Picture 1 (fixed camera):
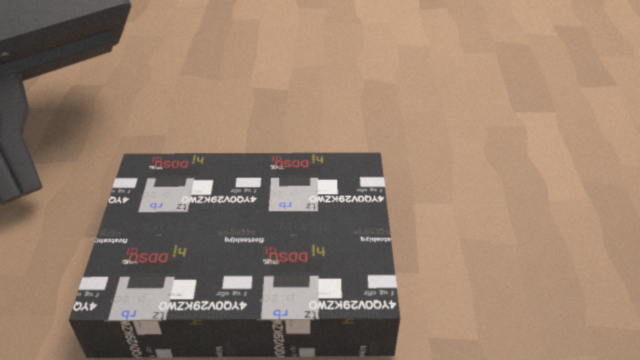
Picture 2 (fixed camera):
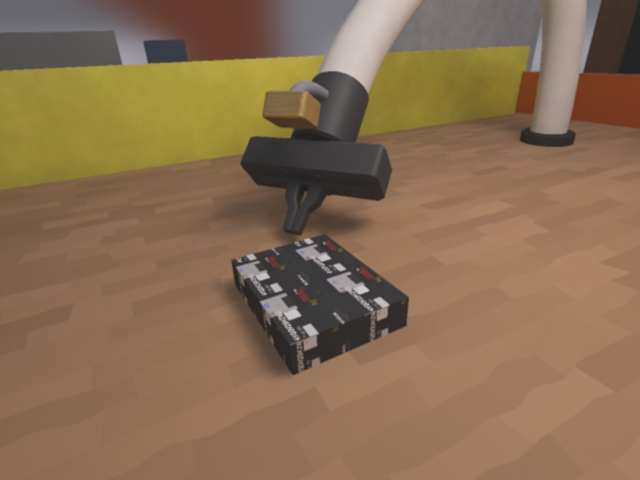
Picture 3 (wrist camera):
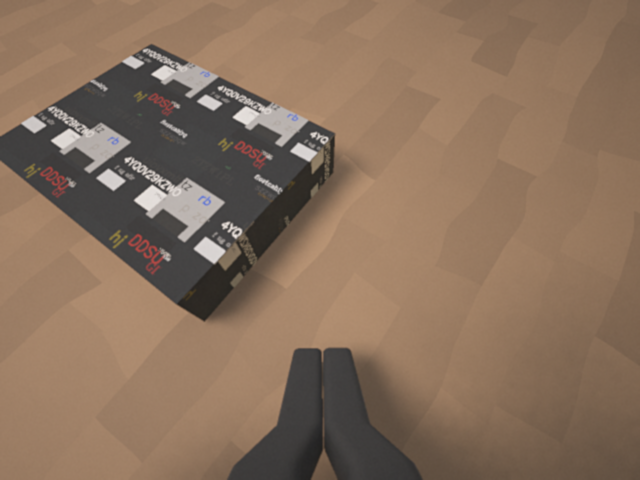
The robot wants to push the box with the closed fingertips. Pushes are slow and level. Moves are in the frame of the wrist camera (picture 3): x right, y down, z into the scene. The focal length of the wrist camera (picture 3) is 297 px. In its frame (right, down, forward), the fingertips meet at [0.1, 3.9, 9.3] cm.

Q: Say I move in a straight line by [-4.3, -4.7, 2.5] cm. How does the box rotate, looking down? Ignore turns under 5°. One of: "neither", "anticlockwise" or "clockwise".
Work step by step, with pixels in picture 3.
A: The push goes from [322, 363] to [213, 218].
In picture 3, it goes mostly up.
The center of mass is at [173, 160].
The push's line passes through the center of mass.
Pushing up, through the center of mass, slides it with almost no turn.
Answer: neither
